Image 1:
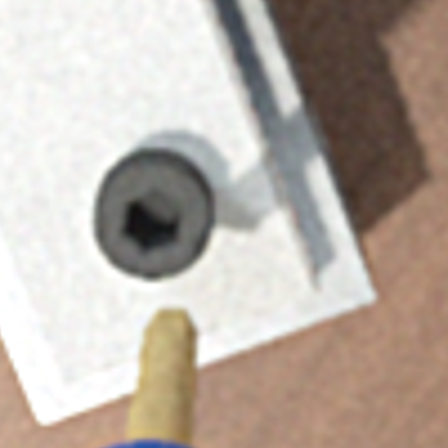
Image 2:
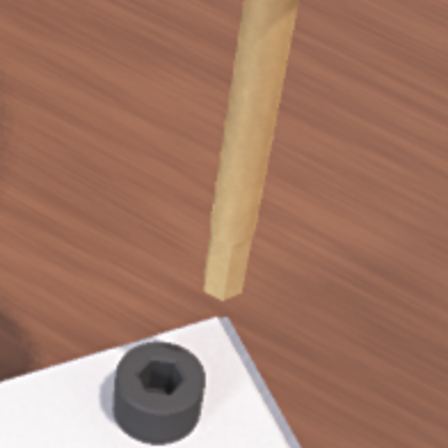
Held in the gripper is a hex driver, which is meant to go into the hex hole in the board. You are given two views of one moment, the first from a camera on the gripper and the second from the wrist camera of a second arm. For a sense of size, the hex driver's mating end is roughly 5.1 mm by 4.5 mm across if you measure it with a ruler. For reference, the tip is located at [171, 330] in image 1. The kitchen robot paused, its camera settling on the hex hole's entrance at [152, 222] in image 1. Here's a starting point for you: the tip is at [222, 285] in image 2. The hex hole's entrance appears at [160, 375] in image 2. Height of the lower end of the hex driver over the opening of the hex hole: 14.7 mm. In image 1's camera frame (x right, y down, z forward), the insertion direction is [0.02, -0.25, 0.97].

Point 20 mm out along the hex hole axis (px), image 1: [145, 275]
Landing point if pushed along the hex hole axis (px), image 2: [209, 362]
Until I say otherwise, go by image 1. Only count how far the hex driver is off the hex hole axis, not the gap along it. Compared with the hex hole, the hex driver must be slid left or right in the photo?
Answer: Left
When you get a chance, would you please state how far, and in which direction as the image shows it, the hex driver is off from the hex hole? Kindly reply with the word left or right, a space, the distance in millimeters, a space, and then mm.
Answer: right 2 mm
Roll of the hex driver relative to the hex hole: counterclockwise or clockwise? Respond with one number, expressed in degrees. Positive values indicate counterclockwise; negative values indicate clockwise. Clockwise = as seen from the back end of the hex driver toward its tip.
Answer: -24
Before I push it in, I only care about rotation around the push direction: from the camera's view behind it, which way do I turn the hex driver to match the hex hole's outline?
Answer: Counterclockwise
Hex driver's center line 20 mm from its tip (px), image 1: [164, 397]
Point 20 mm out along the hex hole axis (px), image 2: [173, 268]
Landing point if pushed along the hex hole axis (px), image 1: [174, 288]
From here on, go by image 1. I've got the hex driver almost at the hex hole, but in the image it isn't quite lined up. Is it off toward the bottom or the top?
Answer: bottom
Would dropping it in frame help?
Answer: No
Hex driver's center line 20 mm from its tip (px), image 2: [243, 162]
